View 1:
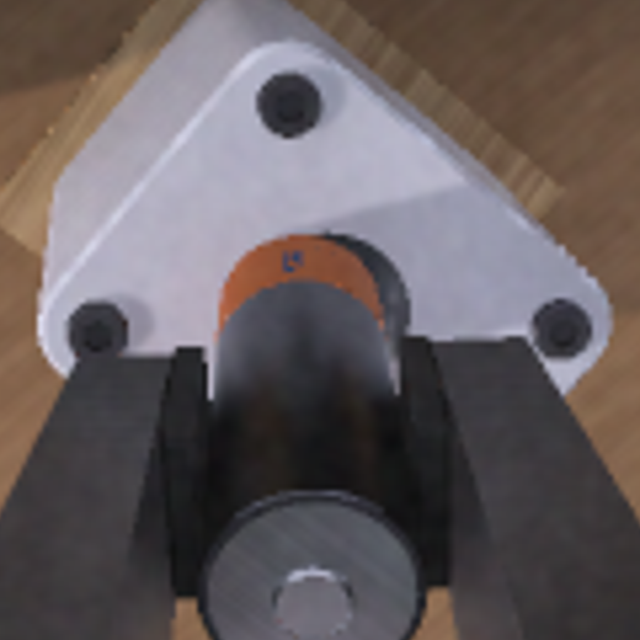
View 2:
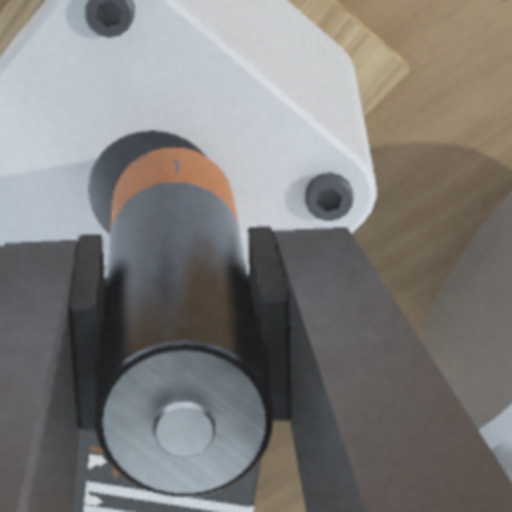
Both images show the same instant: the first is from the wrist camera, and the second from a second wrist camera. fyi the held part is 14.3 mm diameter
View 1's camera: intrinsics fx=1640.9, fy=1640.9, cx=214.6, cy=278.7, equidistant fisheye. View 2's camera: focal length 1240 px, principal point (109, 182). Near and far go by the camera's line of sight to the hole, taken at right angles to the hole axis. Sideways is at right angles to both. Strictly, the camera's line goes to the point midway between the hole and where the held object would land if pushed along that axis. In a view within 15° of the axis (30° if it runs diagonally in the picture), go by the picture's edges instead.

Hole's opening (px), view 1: (324, 317)
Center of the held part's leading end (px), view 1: (299, 310)
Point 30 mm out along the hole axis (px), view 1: (377, 445)
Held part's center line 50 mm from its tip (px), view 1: (312, 596)
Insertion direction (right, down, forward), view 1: [-0.07, -0.29, 0.95]
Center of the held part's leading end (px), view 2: (173, 204)
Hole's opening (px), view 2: (153, 192)
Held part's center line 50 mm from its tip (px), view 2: (184, 423)
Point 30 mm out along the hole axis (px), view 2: (124, 311)
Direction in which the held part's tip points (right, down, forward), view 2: [0.03, -0.33, 0.94]
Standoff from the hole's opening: 1 mm
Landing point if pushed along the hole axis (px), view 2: (173, 201)
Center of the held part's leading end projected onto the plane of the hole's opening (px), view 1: (298, 307)
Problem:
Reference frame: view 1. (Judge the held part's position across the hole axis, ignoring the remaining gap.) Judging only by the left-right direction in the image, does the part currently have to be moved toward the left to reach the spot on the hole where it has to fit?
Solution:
No
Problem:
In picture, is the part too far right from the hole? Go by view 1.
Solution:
No
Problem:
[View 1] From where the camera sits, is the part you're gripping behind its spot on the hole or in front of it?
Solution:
In front
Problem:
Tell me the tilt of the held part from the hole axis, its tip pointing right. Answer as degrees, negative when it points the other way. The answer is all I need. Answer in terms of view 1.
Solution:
6
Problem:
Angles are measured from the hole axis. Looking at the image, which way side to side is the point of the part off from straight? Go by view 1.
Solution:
Right
